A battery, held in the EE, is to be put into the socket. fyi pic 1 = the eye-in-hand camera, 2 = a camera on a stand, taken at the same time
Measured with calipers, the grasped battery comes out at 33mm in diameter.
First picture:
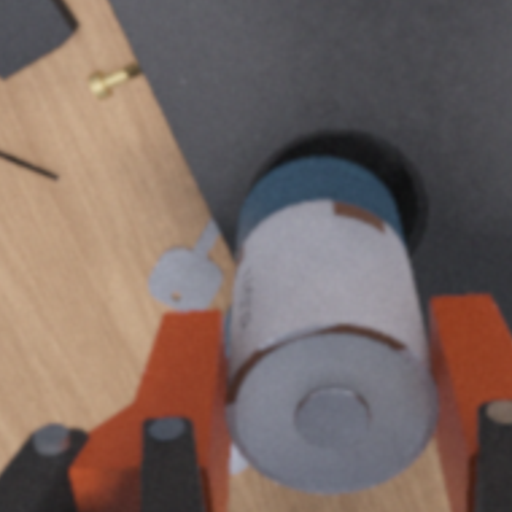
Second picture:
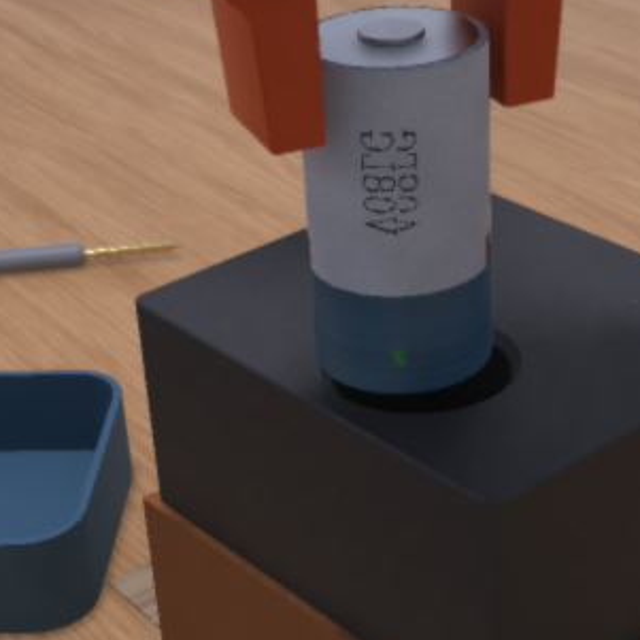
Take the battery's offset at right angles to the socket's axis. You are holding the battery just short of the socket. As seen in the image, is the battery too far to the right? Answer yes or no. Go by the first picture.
No

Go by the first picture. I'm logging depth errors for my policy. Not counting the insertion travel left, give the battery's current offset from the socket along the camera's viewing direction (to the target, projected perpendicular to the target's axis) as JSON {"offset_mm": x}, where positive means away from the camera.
{"offset_mm": 1}

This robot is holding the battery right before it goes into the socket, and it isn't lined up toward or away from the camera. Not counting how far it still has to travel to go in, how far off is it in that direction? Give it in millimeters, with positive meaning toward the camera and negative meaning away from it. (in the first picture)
-1 mm

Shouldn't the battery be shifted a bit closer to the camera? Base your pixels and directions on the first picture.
Yes
